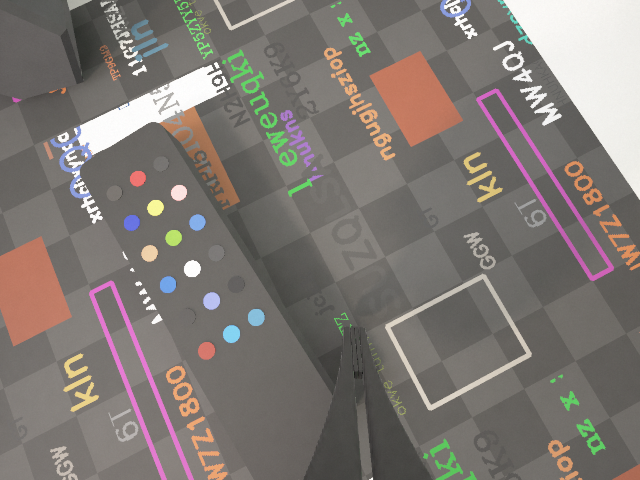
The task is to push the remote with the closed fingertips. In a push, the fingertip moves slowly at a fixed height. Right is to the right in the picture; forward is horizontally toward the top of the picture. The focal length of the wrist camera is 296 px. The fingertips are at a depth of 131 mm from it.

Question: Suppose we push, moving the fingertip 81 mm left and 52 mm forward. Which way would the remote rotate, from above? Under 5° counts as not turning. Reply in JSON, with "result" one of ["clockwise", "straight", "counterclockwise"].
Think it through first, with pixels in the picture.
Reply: The push goes from (354, 329) to (180, 214).
In the picture, it goes mostly left.
The center of mass is at (214, 291).
The push's line passes above the center of mass.
Pushing left, above the center of mass, turns it counterclockwise.
Answer: {"result": "counterclockwise"}

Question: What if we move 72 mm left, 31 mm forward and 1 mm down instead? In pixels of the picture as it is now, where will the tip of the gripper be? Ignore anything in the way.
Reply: (197, 261)

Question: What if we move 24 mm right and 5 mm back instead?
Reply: (409, 341)

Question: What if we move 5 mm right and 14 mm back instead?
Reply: (365, 362)
